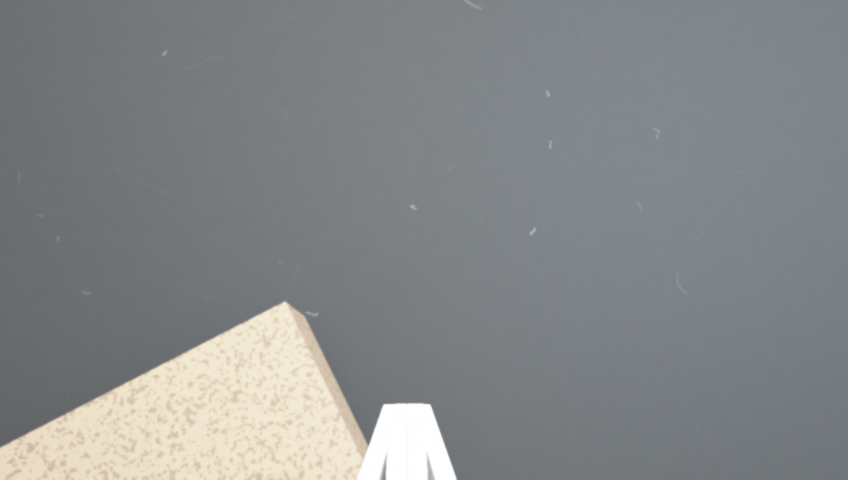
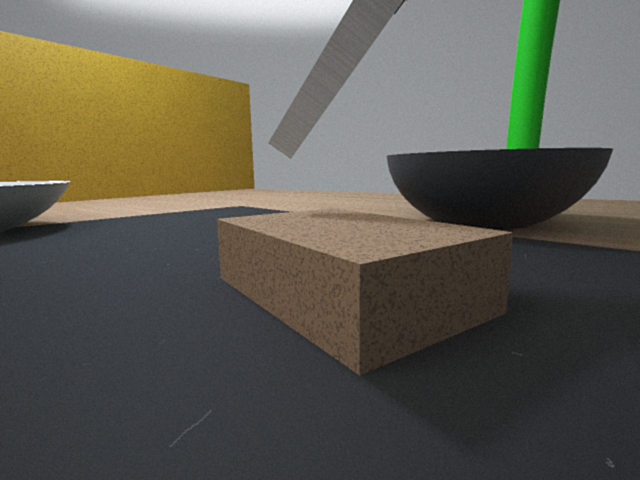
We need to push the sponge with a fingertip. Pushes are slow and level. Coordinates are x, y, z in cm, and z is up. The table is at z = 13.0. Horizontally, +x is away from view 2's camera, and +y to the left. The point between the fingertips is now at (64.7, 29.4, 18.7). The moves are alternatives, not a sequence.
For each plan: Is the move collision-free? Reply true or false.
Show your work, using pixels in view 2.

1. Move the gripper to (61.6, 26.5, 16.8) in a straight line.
Path of the gripper's tip: (279, 150) to (340, 191)
Height above the table: 5.7 cm to 3.8 cm
Nothing is in the way.
Answer: true

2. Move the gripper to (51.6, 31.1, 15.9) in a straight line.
Path of the gripper's tip: (279, 150) to (106, 285)
Height above the table: 5.7 cm to 2.9 cm
Nothing is in the way.
Answer: true
